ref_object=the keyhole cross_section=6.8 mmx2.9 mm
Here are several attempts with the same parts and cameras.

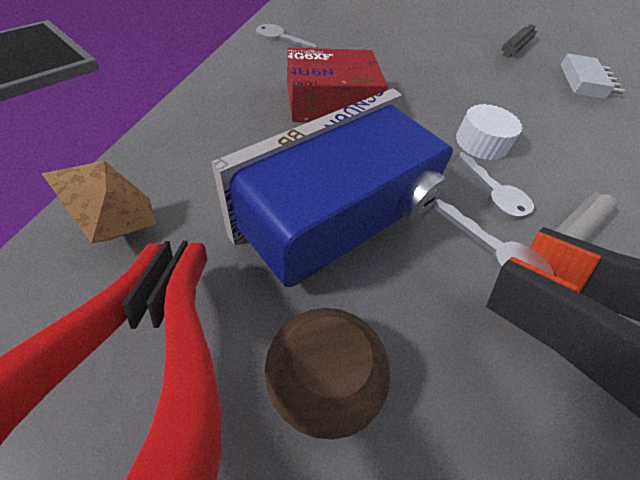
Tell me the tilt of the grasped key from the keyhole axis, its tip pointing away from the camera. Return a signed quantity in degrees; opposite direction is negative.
0

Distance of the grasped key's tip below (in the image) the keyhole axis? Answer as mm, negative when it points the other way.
-2

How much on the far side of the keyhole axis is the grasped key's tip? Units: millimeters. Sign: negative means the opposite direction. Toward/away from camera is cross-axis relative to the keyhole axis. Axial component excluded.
3

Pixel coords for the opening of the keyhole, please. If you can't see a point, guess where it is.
[429, 202]

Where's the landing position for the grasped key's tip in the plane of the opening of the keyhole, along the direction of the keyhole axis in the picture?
[433, 199]

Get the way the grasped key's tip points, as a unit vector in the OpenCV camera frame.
[-0.64, -0.64, 0.42]

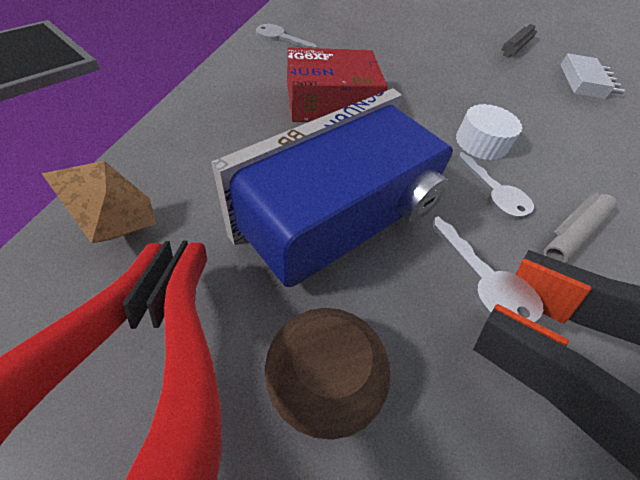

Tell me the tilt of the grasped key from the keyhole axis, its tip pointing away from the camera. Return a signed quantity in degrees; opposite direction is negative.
12

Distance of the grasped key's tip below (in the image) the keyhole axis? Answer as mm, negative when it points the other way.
3

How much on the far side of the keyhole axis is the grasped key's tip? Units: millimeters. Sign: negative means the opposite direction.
0

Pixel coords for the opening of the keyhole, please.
[429, 202]

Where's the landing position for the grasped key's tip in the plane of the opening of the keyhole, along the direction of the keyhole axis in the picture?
[423, 208]

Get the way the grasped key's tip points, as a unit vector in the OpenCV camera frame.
[-0.43, -0.72, 0.55]

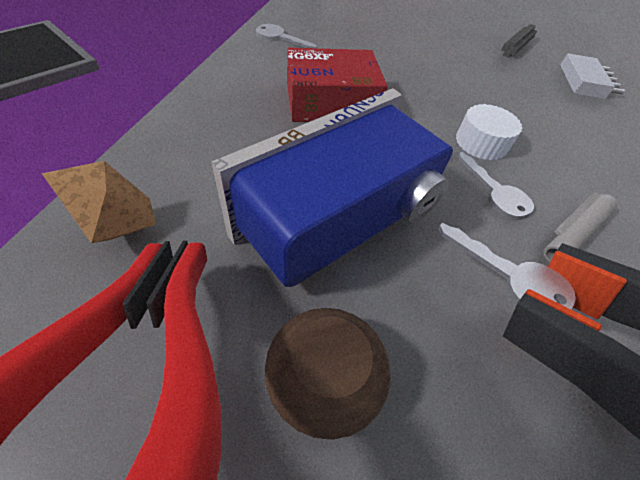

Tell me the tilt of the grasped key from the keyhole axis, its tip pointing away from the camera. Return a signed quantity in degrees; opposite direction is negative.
-3

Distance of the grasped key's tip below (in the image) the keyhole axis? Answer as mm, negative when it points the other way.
4

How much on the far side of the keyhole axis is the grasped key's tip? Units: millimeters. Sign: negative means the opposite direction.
-3

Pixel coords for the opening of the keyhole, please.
[429, 202]

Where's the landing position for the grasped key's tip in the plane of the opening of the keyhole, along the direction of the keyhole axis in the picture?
[419, 208]

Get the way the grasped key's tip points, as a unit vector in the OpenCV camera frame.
[-0.71, -0.57, 0.41]

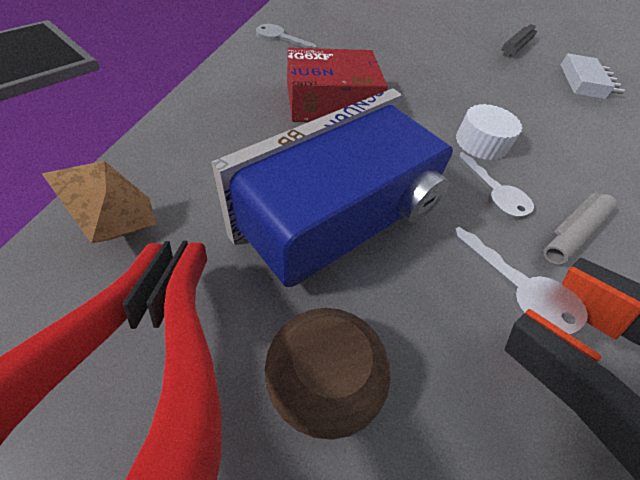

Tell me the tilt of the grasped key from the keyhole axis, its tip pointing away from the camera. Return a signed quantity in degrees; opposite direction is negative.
8

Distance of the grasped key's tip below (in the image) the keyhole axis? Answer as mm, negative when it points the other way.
1

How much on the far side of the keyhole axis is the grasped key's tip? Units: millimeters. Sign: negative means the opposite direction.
-1

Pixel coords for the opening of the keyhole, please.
[429, 202]

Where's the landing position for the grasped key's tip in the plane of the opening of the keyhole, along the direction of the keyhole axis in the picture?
[426, 204]

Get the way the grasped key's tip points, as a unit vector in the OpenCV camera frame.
[-0.54, -0.64, 0.54]

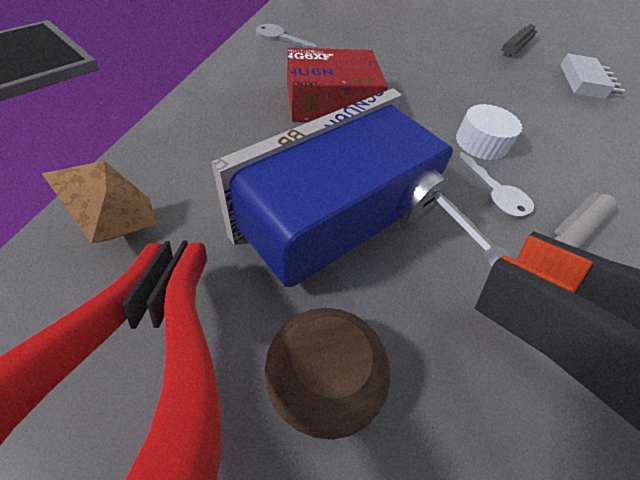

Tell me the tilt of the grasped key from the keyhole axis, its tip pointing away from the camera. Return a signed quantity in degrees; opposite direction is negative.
7

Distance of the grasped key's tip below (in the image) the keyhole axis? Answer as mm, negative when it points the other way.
-4

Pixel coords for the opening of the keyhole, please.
[429, 202]

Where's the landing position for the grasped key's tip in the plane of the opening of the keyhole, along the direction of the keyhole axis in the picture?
[436, 193]

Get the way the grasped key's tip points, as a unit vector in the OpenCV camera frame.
[-0.49, -0.72, 0.49]

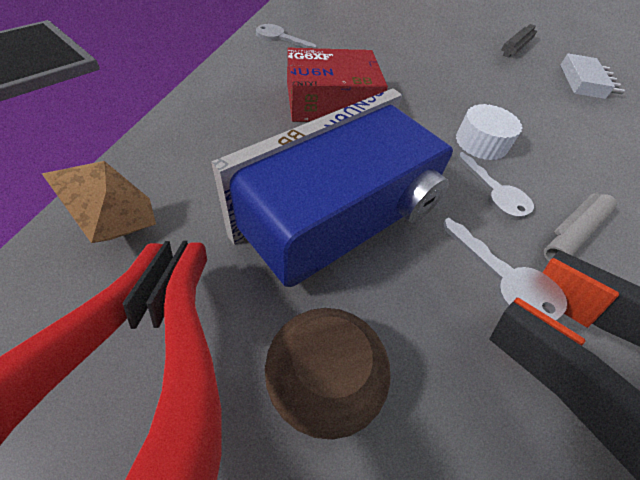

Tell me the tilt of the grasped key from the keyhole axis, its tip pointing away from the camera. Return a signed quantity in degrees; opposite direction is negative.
5

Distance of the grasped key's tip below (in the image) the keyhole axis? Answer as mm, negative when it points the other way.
1

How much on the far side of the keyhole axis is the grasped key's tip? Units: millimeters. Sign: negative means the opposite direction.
0

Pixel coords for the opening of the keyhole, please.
[429, 202]

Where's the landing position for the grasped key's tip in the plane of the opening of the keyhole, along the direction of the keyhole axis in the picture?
[427, 204]

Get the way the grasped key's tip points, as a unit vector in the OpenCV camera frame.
[-0.55, -0.68, 0.49]
